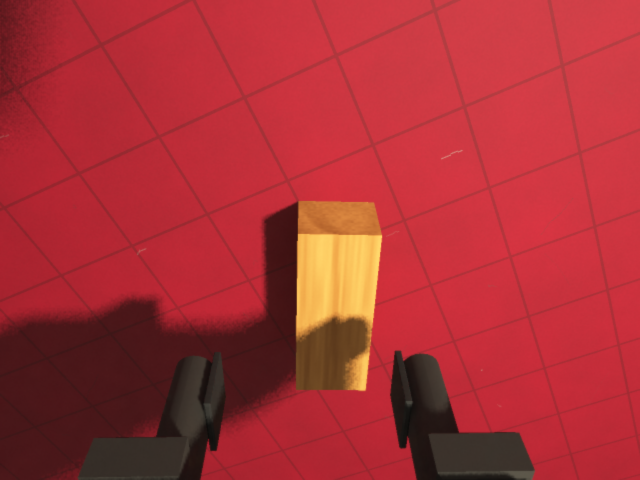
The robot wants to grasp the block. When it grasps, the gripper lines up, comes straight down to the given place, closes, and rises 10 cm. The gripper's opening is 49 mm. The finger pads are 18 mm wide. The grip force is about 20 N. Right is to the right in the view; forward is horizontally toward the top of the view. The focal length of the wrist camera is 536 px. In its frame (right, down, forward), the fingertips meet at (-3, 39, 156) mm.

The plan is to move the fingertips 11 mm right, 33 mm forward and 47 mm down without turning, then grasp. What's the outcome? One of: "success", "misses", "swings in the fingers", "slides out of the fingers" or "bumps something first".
success

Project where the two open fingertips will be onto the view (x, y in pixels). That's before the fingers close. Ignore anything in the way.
(265, 198) and (411, 198)
